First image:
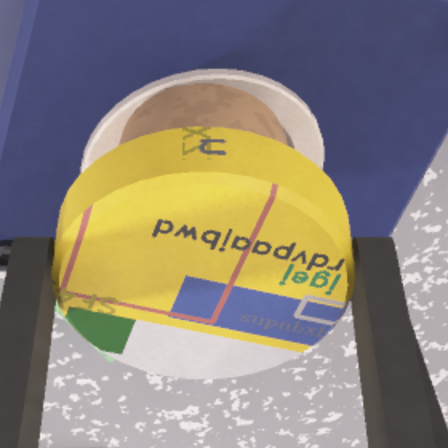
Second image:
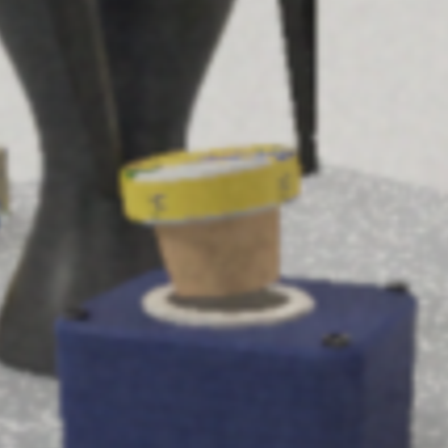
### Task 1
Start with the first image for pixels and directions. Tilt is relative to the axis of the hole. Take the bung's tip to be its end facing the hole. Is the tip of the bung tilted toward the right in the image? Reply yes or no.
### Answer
yes
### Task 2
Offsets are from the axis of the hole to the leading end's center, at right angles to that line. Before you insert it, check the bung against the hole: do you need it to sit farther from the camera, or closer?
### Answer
Farther
